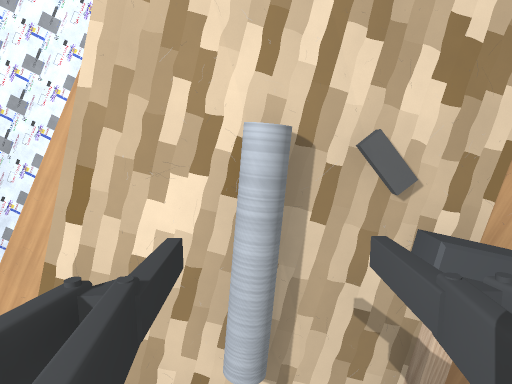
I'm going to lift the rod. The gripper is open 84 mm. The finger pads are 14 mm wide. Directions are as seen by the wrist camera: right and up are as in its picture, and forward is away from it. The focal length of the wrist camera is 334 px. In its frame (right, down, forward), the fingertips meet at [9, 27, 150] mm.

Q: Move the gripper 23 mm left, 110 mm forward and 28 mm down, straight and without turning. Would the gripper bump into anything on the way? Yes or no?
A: No
